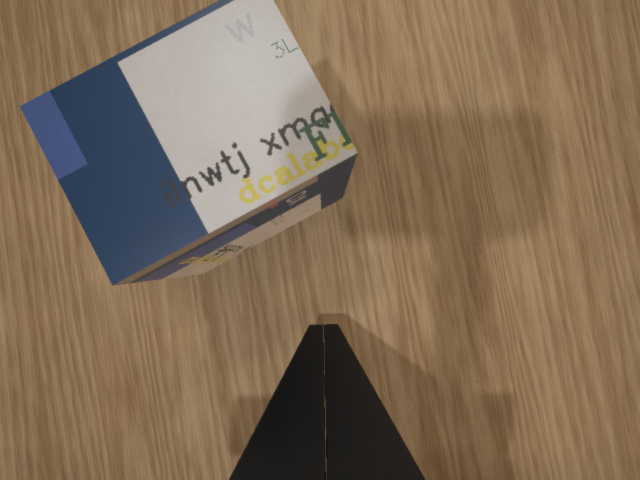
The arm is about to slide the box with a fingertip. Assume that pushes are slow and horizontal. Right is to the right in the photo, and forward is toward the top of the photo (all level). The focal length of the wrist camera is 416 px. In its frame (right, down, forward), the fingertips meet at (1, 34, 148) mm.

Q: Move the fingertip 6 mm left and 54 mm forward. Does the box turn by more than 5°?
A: Yes

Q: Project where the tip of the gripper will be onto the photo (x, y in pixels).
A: (308, 184)

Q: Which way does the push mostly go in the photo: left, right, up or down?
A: up

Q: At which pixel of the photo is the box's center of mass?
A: (224, 164)
